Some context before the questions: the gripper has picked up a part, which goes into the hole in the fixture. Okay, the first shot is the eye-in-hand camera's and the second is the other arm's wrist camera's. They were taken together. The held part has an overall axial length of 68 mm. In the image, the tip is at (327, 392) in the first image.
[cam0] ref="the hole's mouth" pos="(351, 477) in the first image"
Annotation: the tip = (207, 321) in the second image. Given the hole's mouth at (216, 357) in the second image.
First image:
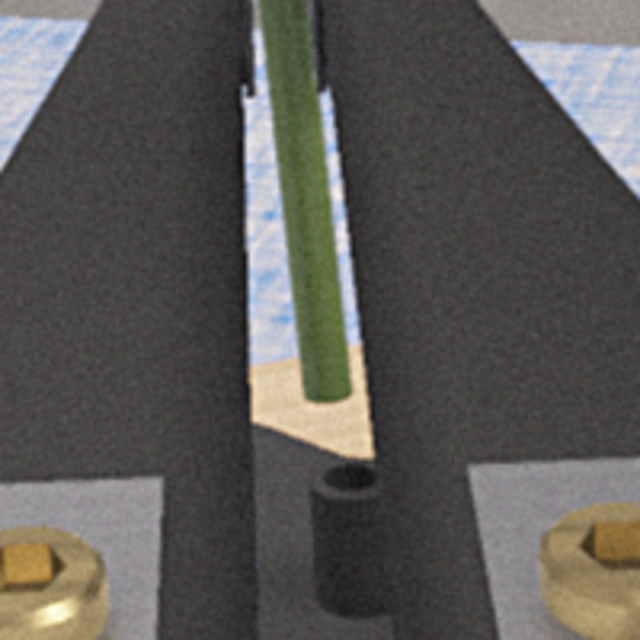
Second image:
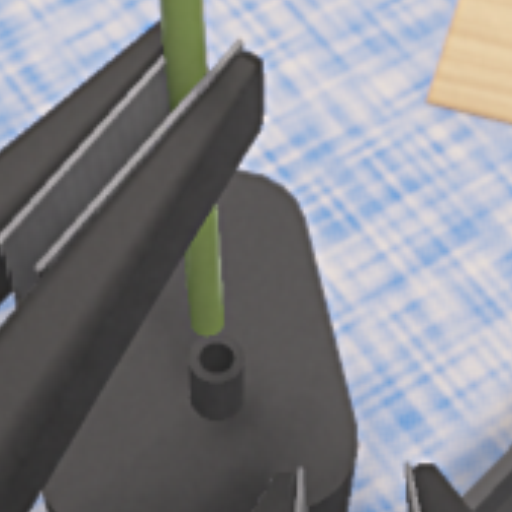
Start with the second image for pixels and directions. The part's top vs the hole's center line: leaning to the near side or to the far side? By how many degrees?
1° to the far side

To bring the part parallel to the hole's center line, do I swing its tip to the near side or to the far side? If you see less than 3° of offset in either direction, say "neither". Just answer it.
neither
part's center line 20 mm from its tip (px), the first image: (301, 153)
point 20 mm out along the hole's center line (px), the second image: (215, 270)

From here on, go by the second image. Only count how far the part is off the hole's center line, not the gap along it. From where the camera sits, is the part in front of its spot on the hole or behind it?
behind

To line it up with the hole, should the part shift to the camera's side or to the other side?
the camera's side
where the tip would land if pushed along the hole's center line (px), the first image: (333, 478)
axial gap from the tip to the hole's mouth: 7 mm
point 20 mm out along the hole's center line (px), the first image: (334, 240)

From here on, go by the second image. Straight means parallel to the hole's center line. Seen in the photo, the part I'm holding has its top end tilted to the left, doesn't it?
Yes
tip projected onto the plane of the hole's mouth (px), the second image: (208, 351)

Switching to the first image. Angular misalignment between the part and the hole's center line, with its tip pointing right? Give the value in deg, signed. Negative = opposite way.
2
